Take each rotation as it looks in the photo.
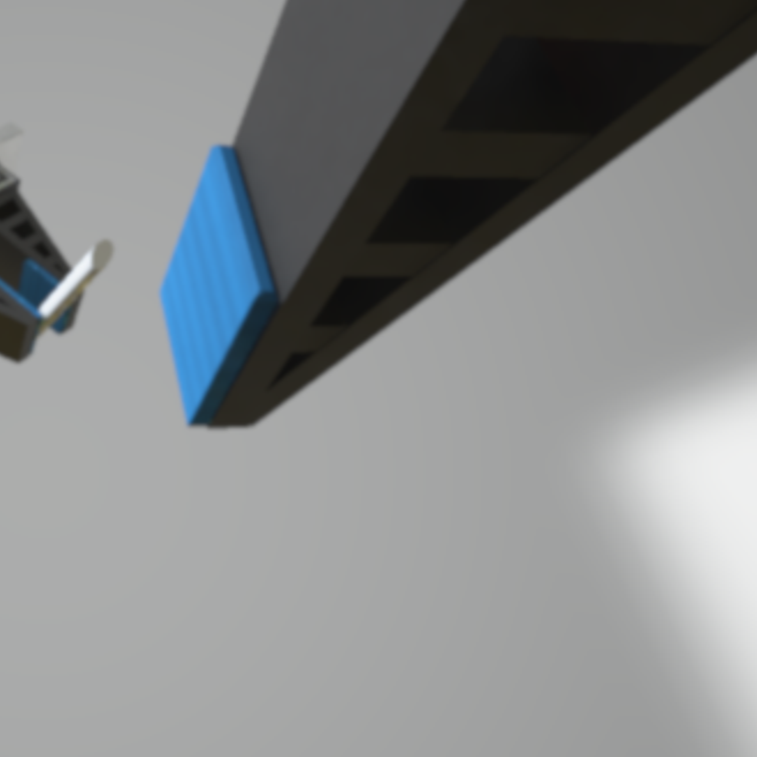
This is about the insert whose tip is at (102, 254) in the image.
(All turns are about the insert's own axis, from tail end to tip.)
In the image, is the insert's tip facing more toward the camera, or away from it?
Toward

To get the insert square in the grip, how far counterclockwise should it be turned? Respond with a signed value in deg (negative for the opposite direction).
-18.4
